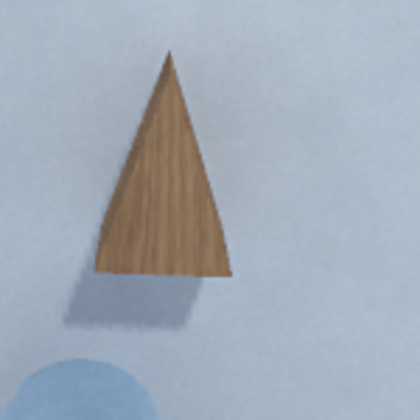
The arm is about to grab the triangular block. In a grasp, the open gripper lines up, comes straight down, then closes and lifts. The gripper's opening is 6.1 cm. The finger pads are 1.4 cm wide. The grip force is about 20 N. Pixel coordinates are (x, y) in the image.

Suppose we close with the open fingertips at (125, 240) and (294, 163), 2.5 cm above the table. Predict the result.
A finger hits the triangular block on the way in.
